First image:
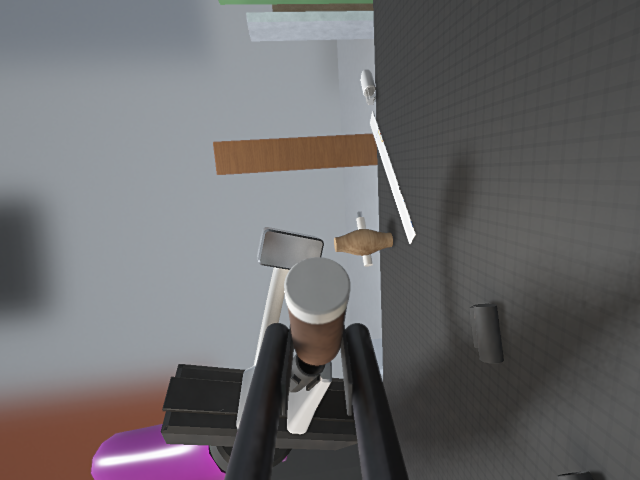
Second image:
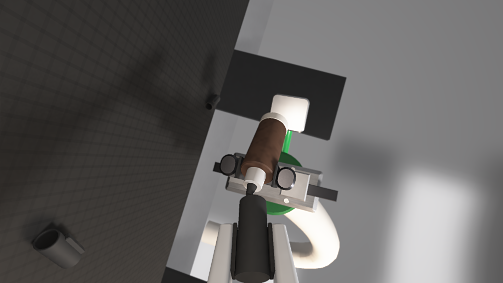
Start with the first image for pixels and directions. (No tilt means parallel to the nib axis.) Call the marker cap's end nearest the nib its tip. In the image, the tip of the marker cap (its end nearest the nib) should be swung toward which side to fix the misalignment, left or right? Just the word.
left

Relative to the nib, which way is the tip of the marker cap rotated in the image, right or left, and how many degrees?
Right, 16 degrees

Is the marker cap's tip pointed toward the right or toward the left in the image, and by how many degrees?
Toward the right, 16°

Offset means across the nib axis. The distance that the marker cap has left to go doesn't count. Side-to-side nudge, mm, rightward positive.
2.6 mm

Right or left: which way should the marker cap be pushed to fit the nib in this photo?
It should be pushed to the right.

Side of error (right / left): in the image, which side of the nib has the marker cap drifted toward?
Left

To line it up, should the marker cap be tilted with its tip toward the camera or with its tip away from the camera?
Tilt it 3° with its tip away from the camera.

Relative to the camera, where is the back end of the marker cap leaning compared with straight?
Away from the camera

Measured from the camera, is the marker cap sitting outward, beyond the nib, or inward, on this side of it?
Inward

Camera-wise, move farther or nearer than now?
Farther
